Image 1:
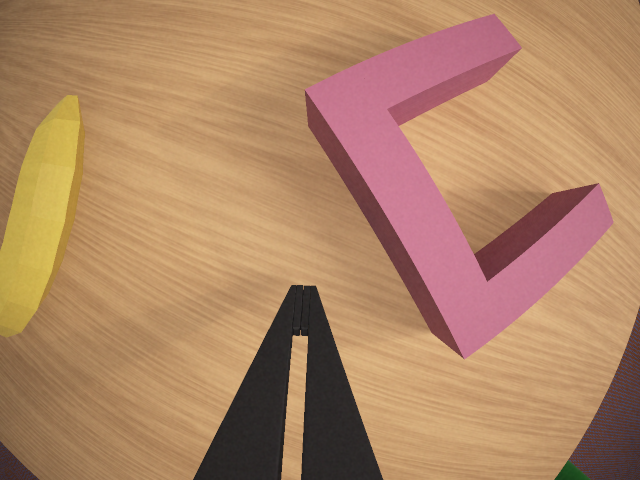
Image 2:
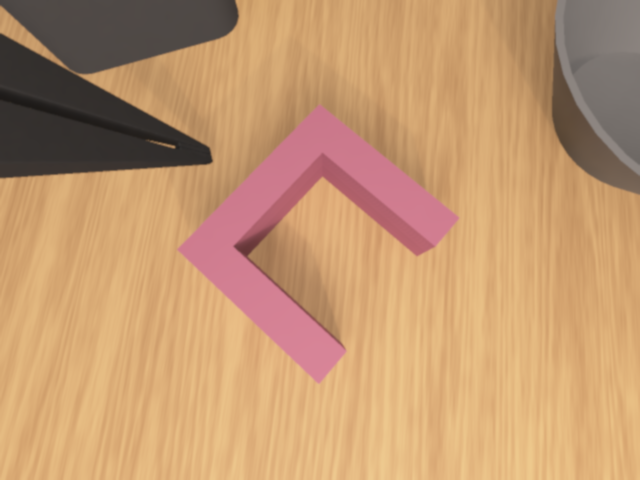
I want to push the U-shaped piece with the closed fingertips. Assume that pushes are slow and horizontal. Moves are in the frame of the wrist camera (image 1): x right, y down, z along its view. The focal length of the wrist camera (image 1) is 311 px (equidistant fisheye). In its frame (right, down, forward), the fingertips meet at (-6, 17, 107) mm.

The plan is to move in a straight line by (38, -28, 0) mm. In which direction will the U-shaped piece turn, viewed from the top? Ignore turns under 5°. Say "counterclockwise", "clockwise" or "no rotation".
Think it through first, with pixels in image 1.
The push goes from (303, 288) to (411, 209).
In image 1, it goes mostly right.
The center of mass is at (459, 179). Projected to the push's height, it's at (452, 182).
The push's line passes through the center of mass.
Pushing right, through the center of mass, slides it with almost no turn.
Answer: no rotation
